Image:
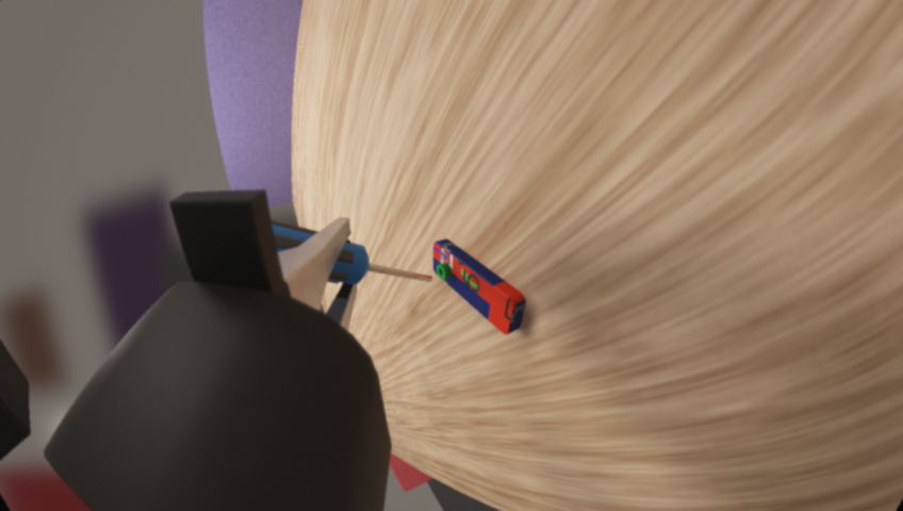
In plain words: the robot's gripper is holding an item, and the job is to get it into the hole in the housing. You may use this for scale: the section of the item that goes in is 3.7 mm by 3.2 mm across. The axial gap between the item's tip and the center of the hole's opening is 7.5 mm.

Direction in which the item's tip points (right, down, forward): [0.70, 0.21, 0.68]

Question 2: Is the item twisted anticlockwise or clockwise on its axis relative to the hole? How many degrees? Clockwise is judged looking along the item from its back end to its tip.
Unclear from this view: somewhere between 43 deg clockwise and 27 deg anticlockwise. A closer look or another angle would help.
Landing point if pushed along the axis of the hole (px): (442, 275)

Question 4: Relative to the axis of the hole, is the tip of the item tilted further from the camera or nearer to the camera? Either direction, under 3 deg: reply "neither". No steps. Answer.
Further
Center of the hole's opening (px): (440, 272)
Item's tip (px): (430, 279)

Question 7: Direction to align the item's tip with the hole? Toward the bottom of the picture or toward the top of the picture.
Up
